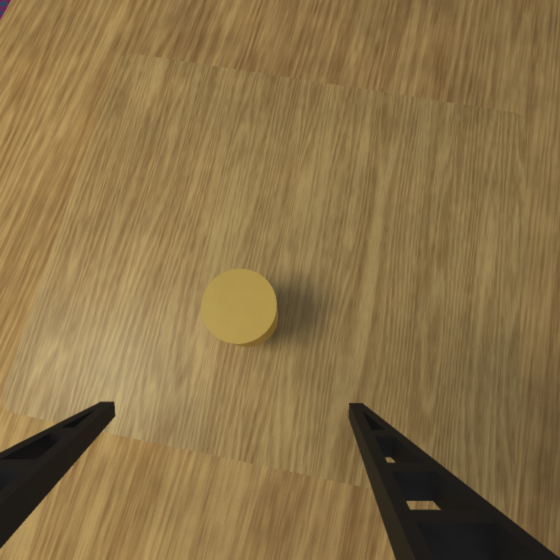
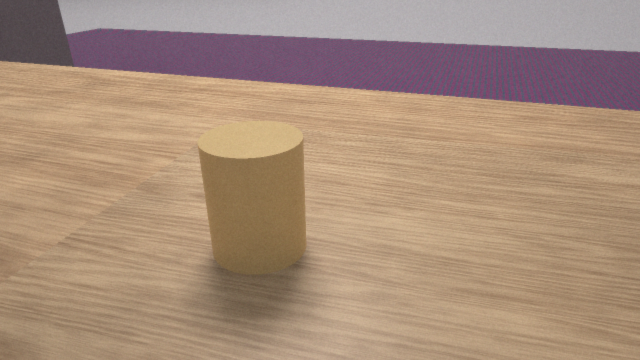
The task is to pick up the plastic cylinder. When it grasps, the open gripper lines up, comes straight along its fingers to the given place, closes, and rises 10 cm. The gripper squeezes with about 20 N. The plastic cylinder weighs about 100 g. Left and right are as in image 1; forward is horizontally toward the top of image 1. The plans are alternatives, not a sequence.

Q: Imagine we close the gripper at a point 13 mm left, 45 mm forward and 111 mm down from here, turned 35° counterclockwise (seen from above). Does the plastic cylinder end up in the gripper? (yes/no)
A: yes

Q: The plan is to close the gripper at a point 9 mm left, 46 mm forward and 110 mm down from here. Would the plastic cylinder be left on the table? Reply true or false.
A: false

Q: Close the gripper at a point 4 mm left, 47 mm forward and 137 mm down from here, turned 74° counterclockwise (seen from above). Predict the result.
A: It's held firmly, and lifts cleanly.

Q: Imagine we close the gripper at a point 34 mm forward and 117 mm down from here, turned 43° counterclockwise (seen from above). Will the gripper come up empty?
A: Yes

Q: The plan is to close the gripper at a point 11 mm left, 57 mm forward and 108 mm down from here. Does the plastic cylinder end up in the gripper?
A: Yes.

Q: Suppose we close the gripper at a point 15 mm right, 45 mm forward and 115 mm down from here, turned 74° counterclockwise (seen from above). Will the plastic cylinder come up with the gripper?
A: No

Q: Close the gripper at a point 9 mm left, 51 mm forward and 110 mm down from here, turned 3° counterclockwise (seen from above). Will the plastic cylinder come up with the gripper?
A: Yes.

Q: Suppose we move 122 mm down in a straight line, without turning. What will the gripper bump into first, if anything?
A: Nothing

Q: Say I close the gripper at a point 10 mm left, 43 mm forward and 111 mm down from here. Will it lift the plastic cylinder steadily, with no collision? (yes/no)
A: yes

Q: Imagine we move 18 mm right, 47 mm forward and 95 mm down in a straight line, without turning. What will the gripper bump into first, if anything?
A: The plastic cylinder

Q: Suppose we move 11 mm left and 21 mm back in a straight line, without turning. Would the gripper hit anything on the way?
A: No

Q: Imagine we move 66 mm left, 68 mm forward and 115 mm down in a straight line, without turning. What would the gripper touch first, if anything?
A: The plastic cylinder
